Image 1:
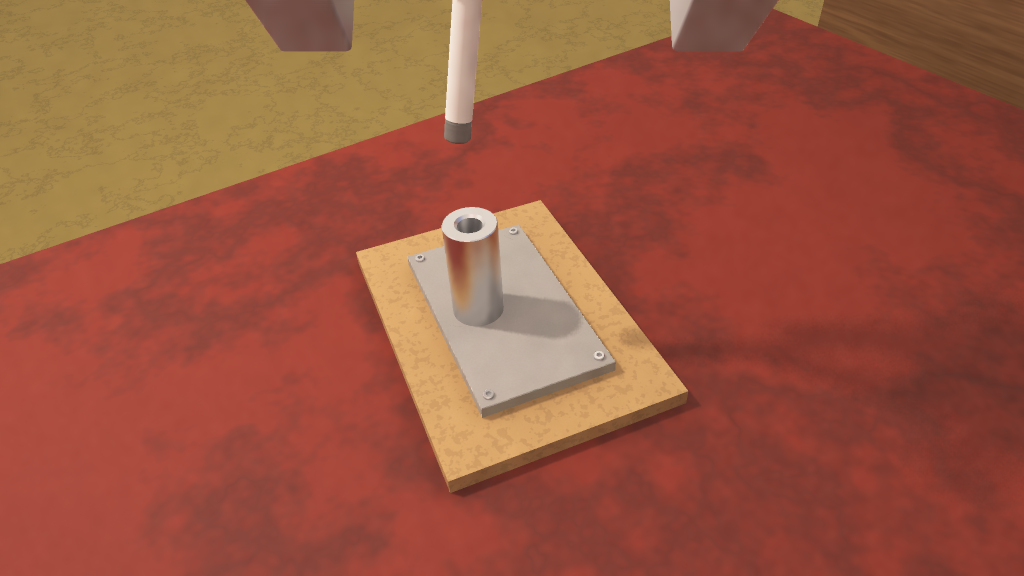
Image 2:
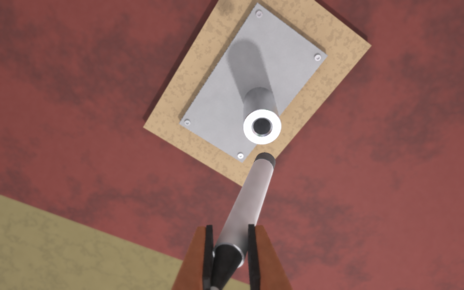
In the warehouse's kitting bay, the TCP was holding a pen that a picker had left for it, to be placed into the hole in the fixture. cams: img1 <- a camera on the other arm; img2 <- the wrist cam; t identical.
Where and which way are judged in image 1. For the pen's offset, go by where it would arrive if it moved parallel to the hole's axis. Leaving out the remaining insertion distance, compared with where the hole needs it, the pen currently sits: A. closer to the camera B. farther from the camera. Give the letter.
B
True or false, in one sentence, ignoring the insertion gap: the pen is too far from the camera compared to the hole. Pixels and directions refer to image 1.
True, it is too far from the camera.
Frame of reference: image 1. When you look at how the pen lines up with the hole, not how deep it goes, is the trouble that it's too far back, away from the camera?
Yes
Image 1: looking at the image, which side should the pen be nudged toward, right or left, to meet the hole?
right
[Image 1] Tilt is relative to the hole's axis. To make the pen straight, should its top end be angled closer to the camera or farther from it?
It should be angled closer to the camera.
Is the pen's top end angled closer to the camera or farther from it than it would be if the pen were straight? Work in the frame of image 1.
It's angled farther from the camera.
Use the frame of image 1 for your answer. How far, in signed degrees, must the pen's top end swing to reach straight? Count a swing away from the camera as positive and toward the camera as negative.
-8.9°
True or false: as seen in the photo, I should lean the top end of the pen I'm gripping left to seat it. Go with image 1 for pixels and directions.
True
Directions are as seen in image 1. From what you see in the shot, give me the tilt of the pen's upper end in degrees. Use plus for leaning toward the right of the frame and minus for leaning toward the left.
9.8°
